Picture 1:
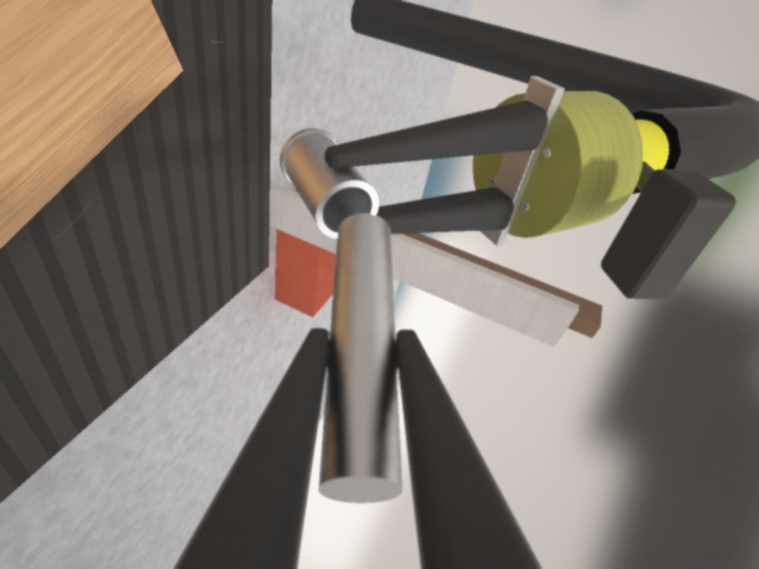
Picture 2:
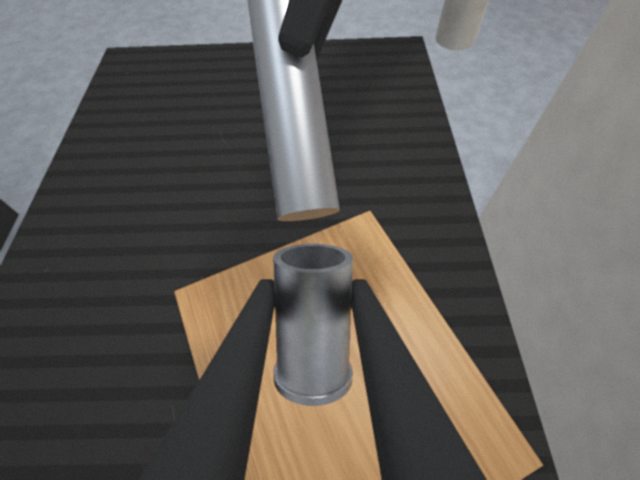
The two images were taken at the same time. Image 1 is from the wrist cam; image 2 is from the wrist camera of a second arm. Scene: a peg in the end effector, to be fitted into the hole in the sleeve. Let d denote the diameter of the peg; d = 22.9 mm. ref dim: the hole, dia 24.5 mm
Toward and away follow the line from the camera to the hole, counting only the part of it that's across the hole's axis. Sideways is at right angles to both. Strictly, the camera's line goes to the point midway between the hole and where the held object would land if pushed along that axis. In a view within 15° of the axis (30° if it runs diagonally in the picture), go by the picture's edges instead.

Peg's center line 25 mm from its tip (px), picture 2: (298,148)
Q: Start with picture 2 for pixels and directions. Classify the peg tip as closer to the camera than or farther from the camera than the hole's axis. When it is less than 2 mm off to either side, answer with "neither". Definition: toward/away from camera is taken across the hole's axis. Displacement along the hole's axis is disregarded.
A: neither
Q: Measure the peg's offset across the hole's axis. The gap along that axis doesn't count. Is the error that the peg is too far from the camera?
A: No
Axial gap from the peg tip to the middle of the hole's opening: 16.6 mm
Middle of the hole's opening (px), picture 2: (313,256)
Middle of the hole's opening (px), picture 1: (348,210)
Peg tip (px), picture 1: (364,234)
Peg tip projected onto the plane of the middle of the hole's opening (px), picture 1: (349,213)
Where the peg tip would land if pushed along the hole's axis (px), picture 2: (308,257)
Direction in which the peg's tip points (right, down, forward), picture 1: [0.00, -0.73, 0.68]
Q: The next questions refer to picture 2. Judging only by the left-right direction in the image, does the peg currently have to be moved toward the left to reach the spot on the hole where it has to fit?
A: No
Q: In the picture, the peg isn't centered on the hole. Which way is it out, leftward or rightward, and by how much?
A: Leftward, 1.6 mm
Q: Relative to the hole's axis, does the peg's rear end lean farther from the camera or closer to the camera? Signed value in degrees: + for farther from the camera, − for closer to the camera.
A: +23
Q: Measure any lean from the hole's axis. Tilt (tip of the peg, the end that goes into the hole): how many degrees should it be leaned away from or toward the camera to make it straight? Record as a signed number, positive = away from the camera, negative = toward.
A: 23°
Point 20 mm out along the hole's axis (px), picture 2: (313,204)
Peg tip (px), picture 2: (308,214)
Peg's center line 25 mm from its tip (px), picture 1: (363,277)
